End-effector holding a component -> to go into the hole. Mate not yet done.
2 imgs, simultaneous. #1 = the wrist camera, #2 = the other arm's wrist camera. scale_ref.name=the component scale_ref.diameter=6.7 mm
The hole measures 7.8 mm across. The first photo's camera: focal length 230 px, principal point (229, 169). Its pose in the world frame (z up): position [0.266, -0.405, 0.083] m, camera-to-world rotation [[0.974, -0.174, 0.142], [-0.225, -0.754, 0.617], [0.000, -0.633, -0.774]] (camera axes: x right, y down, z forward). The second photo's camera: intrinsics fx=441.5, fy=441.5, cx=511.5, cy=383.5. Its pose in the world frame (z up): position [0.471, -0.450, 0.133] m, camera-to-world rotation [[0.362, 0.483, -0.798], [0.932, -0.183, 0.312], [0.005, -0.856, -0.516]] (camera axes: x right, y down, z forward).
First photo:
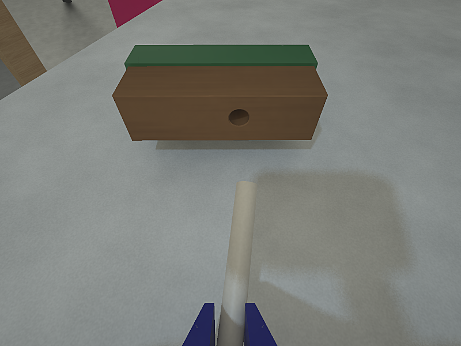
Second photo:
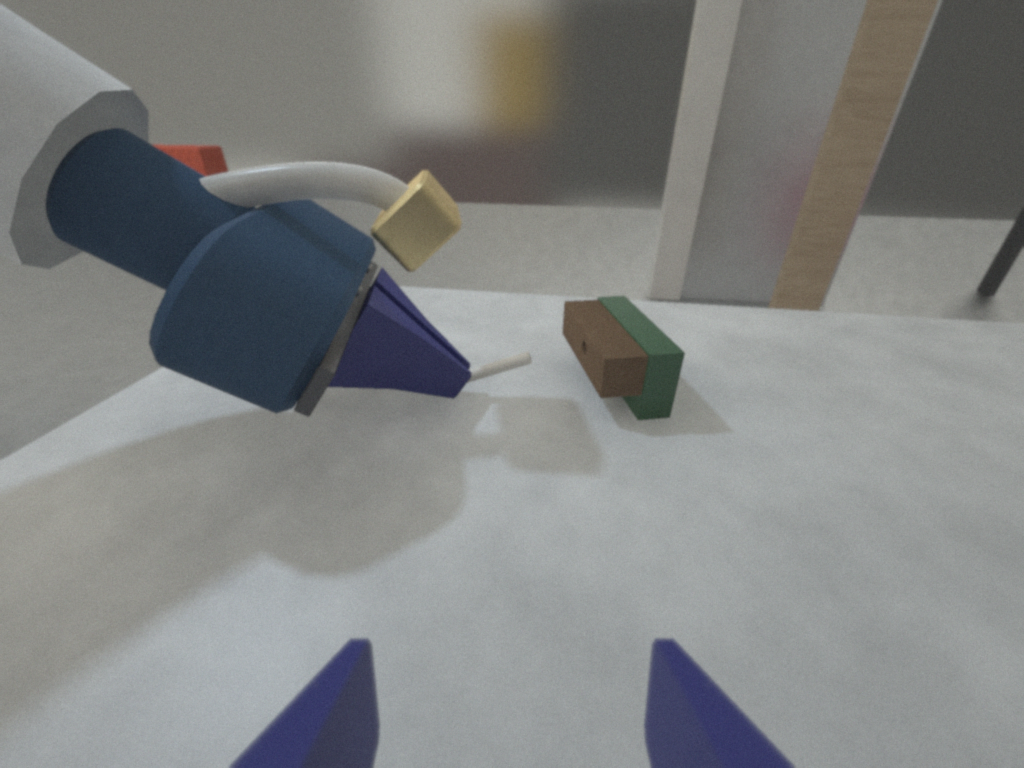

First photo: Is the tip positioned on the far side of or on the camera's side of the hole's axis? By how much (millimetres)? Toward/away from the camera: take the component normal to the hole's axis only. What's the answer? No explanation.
2.6 mm to the far side
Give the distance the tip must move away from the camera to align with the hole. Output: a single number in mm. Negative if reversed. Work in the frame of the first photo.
-2.6
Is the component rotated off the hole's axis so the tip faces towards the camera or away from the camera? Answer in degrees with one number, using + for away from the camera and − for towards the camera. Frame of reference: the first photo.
-19
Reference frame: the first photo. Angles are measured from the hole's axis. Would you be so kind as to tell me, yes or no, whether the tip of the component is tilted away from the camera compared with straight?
No
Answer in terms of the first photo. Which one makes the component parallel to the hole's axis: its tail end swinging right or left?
right
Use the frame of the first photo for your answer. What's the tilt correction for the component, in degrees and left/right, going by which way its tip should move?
9° left
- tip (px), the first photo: (246, 184)
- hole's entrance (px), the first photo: (239, 118)
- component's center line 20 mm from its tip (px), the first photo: (239, 251)
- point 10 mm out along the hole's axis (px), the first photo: (240, 135)
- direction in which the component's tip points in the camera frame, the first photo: [0.13, -0.93, 0.34]
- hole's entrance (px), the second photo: (583, 348)
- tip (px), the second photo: (530, 357)
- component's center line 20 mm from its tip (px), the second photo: (494, 368)
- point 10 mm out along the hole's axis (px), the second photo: (565, 349)
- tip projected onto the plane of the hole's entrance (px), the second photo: (584, 353)
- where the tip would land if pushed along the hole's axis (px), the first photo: (243, 123)
